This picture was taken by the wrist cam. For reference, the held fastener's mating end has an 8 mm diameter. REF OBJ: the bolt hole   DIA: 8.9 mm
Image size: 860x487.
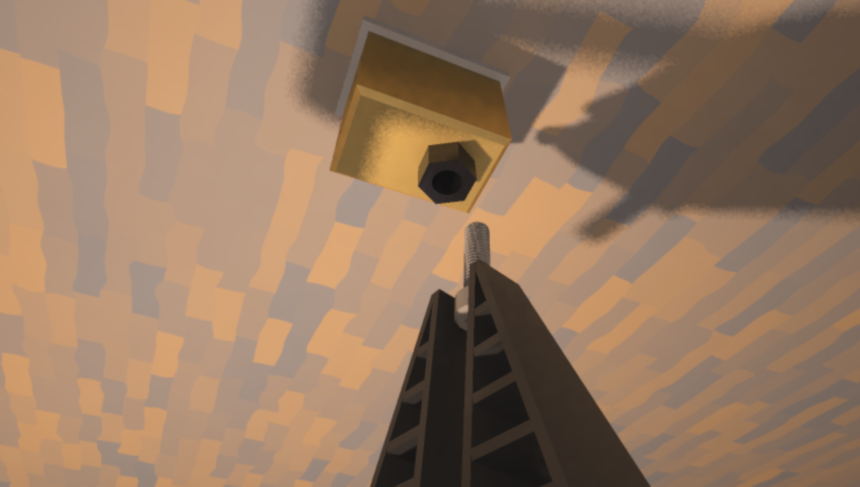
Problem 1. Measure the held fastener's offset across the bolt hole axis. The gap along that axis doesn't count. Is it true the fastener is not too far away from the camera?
No
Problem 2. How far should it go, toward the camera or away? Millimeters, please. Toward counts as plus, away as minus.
+19.2 mm
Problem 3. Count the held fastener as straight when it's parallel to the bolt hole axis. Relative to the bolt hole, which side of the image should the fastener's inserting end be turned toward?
Left
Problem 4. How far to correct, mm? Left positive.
8.0 mm
